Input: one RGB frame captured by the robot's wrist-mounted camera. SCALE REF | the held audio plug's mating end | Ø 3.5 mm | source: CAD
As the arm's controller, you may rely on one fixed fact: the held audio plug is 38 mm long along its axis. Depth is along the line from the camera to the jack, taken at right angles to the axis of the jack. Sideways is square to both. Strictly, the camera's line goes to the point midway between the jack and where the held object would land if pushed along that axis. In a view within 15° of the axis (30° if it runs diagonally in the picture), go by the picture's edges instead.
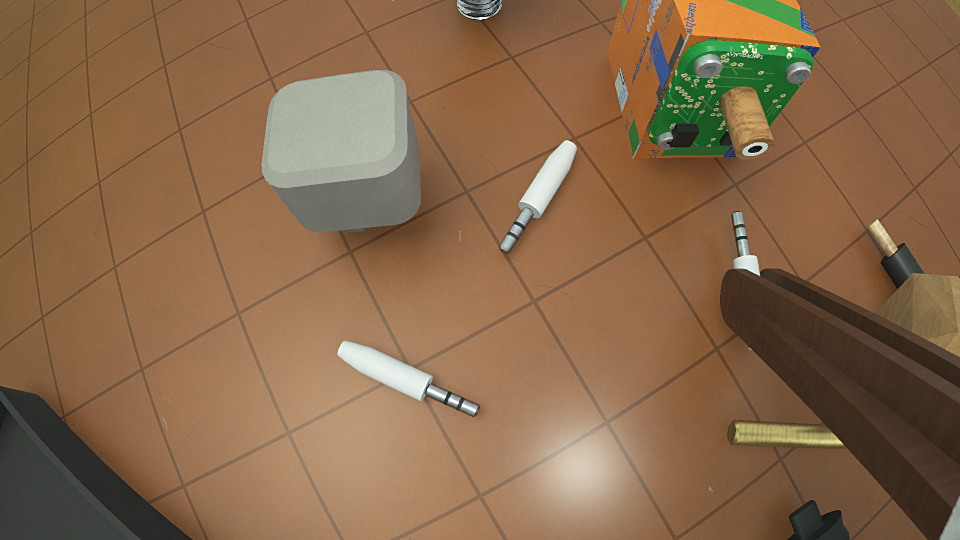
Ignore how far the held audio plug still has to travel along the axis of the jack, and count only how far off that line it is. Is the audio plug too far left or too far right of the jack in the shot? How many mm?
Left, 9 mm

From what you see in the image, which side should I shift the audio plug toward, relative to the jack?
The right

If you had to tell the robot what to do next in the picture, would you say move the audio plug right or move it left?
I'd say move it right.

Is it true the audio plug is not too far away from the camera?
No

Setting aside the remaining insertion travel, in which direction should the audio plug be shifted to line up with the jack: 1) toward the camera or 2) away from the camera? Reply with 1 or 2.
1

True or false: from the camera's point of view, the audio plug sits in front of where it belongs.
False

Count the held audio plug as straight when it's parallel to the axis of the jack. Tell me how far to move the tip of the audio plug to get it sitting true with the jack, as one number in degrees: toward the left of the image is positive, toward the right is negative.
3°

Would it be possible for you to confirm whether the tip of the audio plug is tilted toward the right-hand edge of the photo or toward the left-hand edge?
It is tilted toward the right-hand edge.

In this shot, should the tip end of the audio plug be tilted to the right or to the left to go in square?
It should be tilted to the left.
